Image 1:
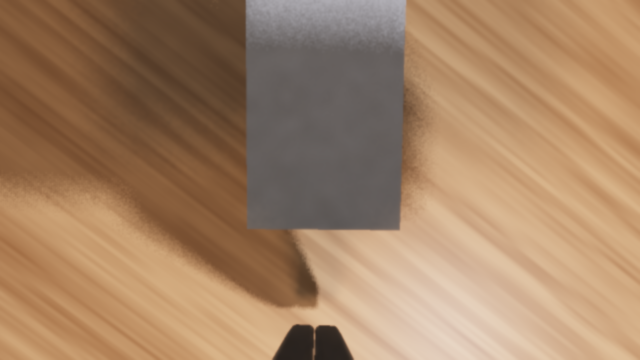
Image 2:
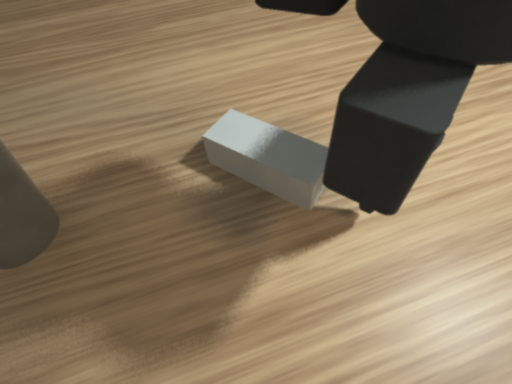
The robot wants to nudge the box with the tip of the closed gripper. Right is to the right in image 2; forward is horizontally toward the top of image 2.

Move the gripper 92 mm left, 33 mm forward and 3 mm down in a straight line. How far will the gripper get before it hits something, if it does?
About 27 mm
